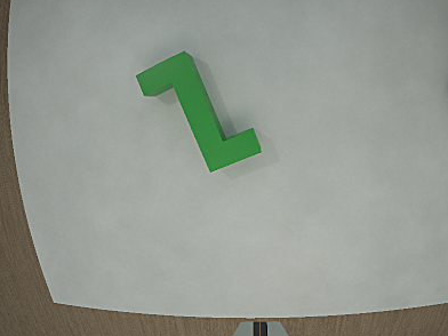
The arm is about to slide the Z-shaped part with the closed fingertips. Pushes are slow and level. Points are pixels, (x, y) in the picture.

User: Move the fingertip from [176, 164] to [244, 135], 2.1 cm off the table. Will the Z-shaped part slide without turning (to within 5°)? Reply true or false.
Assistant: false

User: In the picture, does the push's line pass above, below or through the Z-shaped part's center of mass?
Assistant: Below it

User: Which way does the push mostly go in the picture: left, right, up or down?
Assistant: right
